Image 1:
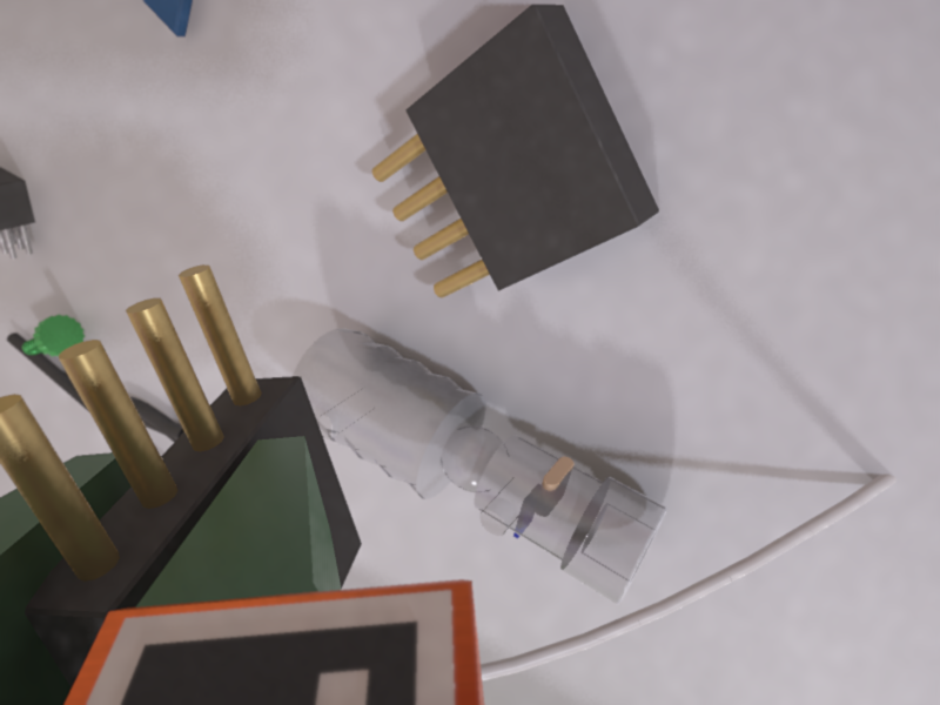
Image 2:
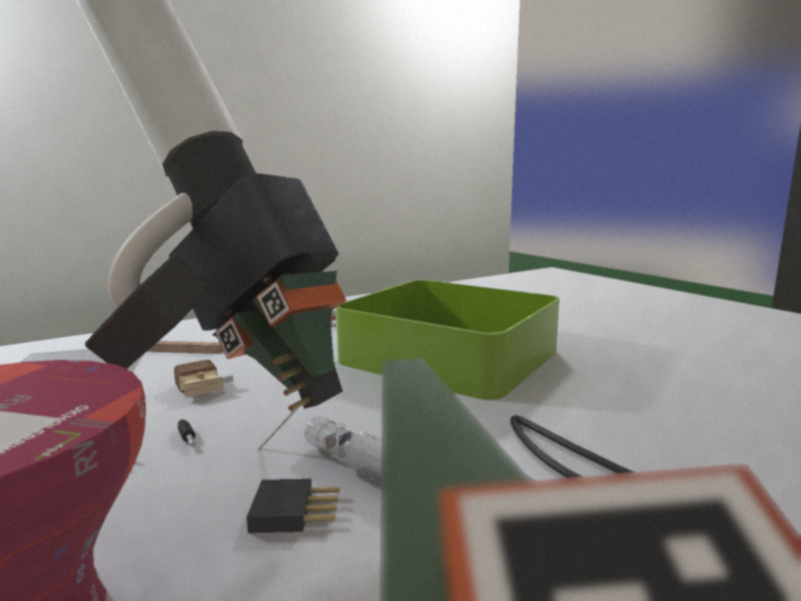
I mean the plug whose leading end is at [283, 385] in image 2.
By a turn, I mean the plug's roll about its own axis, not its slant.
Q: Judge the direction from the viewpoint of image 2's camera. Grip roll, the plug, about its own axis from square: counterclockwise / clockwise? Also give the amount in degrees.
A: Clockwise, 14 deg
